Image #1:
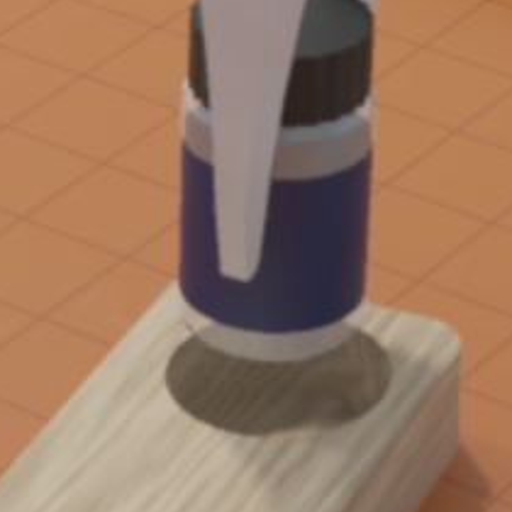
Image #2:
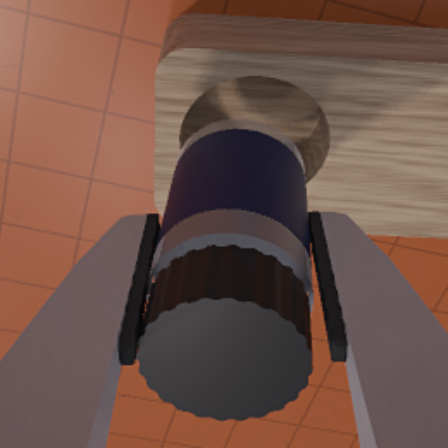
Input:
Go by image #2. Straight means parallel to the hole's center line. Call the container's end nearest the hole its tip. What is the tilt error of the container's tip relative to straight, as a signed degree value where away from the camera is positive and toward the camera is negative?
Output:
+2.1°
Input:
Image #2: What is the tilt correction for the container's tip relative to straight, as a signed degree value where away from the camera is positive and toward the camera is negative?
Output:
-2.1°
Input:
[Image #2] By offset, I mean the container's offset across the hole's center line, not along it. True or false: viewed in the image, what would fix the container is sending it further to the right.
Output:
True
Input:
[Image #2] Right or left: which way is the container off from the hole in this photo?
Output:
It's off to the left.
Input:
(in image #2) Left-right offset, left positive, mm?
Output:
4 mm
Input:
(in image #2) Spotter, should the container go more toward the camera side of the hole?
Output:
Yes
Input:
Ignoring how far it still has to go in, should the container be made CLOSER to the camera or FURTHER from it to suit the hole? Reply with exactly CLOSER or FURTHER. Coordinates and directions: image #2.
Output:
CLOSER
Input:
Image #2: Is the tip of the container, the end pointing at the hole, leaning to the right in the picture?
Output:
Yes
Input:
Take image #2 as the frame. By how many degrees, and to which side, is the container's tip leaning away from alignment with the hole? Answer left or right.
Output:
2.9 degrees, right
